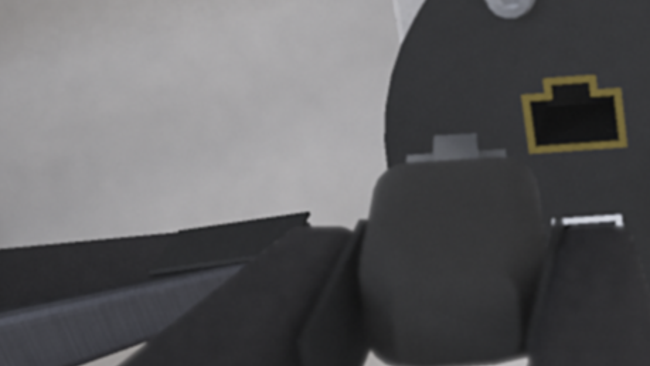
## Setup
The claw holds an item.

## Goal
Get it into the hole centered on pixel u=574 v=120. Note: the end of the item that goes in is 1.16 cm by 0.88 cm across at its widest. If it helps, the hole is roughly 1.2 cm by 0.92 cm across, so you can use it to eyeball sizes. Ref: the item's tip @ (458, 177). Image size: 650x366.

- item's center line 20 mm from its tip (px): (457, 236)
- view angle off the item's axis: 18°
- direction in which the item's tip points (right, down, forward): [-0.16, -0.29, 0.94]
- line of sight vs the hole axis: 23°
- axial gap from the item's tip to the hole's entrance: 30.3 mm
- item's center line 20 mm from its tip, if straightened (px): (427, 256)
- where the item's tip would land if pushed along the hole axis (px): (493, 86)
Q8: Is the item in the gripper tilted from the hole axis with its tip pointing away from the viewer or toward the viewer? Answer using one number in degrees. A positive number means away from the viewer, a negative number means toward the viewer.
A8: +9
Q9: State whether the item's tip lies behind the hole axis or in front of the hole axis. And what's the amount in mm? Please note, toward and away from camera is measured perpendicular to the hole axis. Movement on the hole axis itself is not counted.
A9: in front, 1.5 mm
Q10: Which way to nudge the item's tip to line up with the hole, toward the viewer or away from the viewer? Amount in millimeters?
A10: away, 1.5 mm
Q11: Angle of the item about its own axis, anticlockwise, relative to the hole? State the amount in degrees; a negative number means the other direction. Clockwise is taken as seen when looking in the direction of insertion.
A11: -4
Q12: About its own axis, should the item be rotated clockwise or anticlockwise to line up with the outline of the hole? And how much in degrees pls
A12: anticlockwise, 4°
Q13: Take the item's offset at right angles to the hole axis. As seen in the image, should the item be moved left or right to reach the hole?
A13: Right
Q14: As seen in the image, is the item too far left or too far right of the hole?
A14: Too far left
